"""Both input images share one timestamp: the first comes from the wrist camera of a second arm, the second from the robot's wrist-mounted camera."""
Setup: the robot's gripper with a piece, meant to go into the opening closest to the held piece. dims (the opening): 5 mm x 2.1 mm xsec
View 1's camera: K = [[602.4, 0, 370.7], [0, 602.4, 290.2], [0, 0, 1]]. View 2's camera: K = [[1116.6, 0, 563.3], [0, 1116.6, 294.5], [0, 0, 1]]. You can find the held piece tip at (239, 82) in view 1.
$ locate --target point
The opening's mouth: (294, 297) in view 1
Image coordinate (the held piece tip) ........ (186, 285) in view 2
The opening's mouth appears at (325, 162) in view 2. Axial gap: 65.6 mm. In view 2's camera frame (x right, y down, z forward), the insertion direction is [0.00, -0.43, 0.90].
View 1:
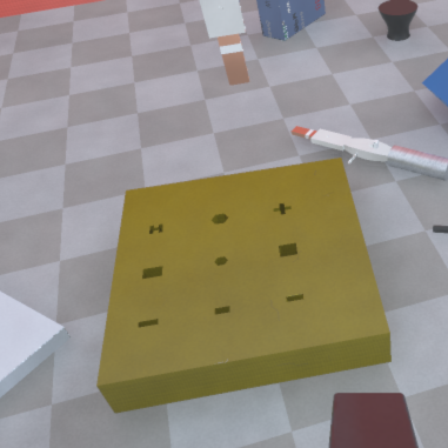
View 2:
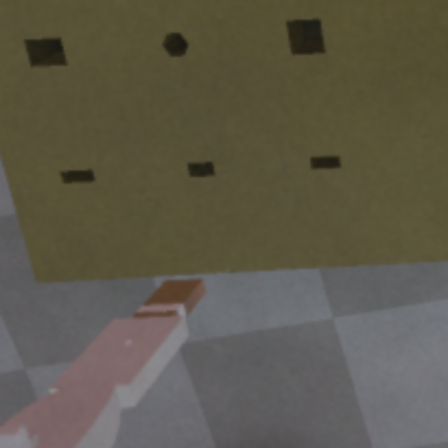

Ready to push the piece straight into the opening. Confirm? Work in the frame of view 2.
No. Move the piece 3.0 mm to the right and 6.9 mm toward the bottom of the picture. Then push it straight in.
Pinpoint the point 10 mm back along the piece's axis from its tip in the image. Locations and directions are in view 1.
(228, 38)
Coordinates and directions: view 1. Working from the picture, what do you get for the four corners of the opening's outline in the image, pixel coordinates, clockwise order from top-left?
(286, 296), (302, 293), (303, 298), (286, 301)
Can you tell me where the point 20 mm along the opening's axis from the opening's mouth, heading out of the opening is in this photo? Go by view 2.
(300, 203)
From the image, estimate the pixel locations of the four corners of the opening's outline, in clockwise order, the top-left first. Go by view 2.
(310, 157), (338, 155), (340, 167), (311, 169)
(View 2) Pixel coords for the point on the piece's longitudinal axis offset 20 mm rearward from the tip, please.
(119, 365)
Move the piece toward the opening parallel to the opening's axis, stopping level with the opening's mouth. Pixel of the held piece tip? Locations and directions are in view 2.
(304, 123)
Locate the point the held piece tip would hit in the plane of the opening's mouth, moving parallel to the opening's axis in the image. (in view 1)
(284, 282)
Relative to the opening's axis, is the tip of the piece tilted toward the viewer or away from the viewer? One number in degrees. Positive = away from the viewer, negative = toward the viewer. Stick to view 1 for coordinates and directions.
-2
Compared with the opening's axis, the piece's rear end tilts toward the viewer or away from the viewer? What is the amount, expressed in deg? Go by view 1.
2 degrees away
